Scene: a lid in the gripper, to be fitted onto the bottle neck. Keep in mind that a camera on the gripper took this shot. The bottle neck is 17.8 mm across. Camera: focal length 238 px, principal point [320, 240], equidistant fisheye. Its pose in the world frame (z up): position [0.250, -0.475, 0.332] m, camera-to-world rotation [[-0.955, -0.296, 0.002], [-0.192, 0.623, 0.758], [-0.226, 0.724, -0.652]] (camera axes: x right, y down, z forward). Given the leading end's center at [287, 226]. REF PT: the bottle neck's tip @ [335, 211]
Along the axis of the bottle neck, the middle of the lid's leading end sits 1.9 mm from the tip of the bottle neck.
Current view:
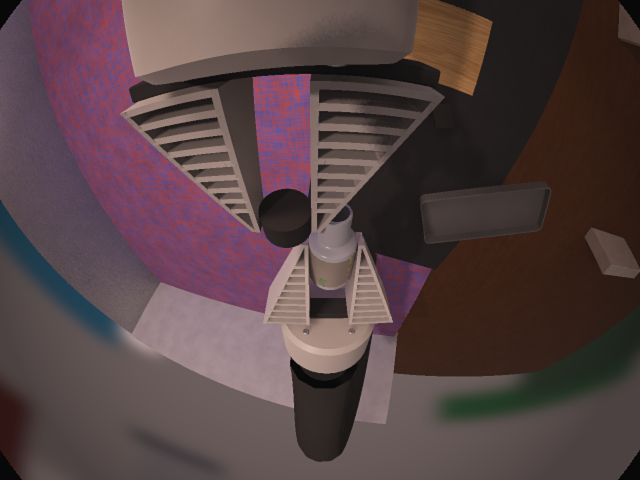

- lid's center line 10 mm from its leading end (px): [285, 214]
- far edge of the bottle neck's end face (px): [334, 200]
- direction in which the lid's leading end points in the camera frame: [-0.02, 0.49, 0.87]
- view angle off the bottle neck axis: 46°
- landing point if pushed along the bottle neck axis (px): [288, 229]
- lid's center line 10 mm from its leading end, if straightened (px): [286, 211]
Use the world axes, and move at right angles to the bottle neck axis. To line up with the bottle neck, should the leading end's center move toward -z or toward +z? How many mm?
17.5 mm -z
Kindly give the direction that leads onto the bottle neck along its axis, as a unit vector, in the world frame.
[-0.17, 0.98, -0.05]
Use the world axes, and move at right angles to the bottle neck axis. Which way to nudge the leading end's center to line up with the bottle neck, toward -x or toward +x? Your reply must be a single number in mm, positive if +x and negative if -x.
-19.5
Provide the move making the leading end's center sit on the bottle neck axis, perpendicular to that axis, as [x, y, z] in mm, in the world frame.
[-19.5, -4.2, -17.5]
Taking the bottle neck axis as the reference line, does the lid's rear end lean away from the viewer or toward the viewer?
toward
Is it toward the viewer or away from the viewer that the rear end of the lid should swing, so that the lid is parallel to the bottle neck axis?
away
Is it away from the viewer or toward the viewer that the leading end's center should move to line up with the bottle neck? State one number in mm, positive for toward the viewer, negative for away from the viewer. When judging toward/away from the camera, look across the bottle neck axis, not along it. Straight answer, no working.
-12.0
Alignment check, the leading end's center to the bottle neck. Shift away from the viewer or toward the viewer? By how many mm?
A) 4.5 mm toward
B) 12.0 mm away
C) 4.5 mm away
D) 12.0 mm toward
B
